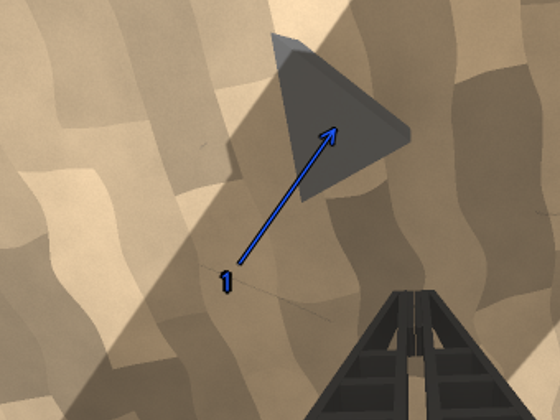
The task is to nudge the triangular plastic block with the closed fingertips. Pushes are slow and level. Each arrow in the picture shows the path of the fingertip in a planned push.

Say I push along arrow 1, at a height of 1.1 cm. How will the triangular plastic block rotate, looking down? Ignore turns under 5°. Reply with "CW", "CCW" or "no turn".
CCW
